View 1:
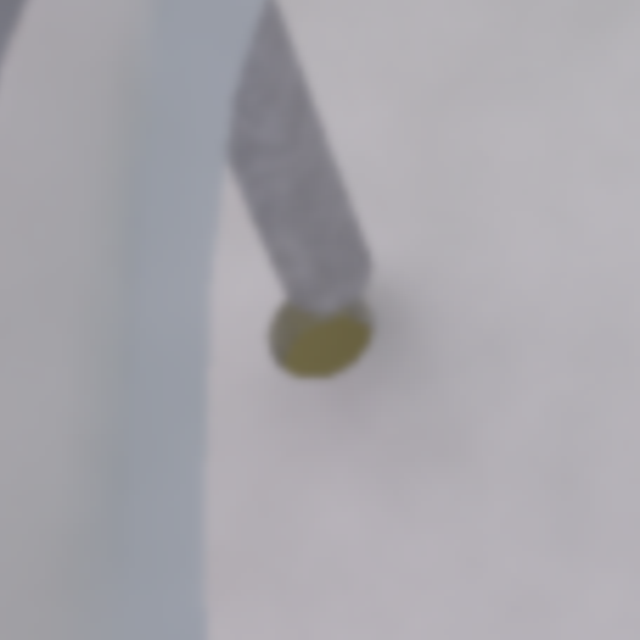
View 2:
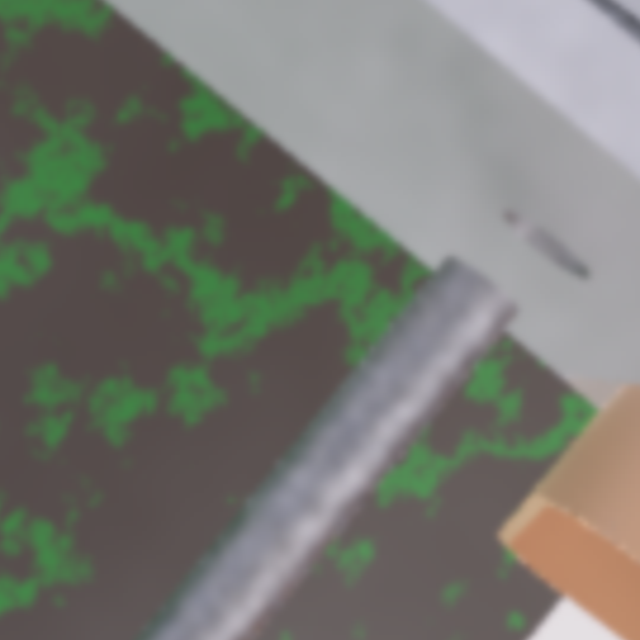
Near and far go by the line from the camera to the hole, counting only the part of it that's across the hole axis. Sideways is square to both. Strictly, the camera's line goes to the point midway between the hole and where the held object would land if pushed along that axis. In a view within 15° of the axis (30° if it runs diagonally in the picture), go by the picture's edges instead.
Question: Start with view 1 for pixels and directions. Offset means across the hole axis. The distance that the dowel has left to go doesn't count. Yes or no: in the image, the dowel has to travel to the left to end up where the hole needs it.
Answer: Yes
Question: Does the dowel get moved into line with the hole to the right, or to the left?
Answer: left
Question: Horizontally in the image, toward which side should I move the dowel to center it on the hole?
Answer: The left.
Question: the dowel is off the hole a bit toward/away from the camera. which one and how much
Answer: away, 1.5 mm
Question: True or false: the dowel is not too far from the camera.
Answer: False
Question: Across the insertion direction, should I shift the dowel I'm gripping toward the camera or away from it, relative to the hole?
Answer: I should shift it toward the camera.
